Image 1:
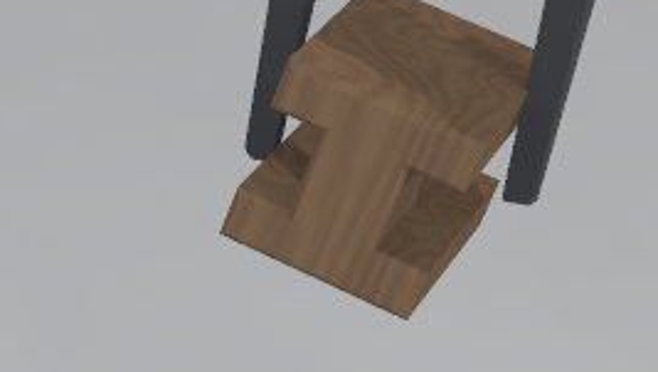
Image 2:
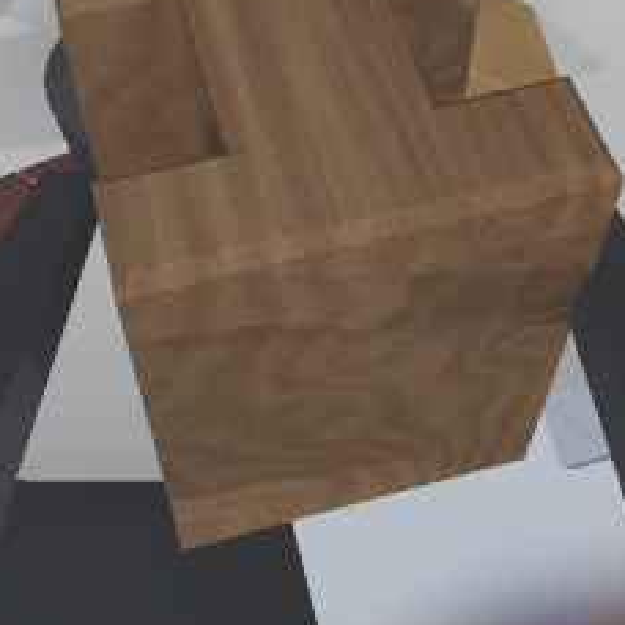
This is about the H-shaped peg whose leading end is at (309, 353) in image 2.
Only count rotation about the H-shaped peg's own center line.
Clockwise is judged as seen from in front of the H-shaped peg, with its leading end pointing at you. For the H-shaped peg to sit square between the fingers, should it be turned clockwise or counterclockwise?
Counterclockwise
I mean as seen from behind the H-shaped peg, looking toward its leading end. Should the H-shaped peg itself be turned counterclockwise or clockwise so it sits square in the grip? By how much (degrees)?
Clockwise, 16°
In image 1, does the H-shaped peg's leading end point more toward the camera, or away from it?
Toward
